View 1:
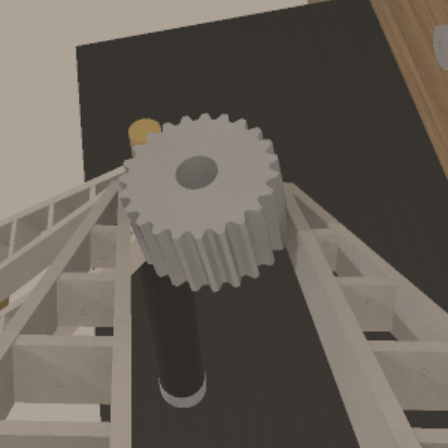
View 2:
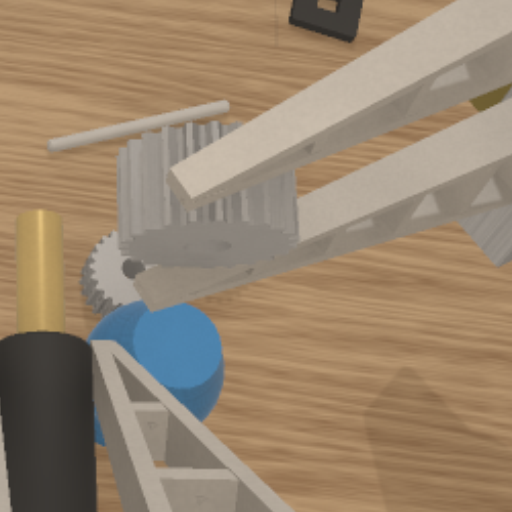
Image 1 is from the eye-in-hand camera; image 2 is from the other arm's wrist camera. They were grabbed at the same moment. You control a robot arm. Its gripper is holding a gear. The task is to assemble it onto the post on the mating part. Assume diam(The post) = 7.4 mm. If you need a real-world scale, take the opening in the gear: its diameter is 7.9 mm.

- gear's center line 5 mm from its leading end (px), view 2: (206,218)
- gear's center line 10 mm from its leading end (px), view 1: (203,194)
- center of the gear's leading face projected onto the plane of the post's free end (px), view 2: (208,258)
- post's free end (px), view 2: (39,220)
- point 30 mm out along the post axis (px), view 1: (129,27)
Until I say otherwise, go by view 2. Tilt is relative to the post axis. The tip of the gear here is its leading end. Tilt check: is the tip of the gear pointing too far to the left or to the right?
left
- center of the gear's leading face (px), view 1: (213,226)
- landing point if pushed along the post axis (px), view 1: (213,232)
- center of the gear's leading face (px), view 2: (207,246)
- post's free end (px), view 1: (144,130)
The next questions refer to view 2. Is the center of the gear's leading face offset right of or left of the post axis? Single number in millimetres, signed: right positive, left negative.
27
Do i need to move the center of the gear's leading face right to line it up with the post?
no
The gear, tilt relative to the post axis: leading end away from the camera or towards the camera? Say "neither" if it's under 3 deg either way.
away
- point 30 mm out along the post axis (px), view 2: (36,58)
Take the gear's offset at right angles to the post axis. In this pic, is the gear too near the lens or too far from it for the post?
Too far
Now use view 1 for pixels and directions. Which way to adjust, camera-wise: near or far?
Far.
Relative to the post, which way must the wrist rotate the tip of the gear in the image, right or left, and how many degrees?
Left, 8 degrees
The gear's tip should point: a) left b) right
a
